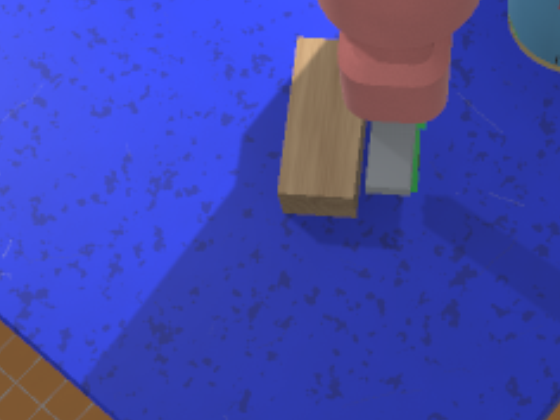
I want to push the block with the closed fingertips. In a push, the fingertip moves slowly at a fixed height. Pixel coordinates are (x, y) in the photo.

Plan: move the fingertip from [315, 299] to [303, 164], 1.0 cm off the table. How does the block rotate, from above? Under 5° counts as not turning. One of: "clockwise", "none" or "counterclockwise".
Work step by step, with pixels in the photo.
In the photo, it goes mostly up.
The center of mass is at [326, 126].
The push's line passes left of the center of mass.
Pushing up, left of the center of mass, turns it clockwise.
Answer: clockwise
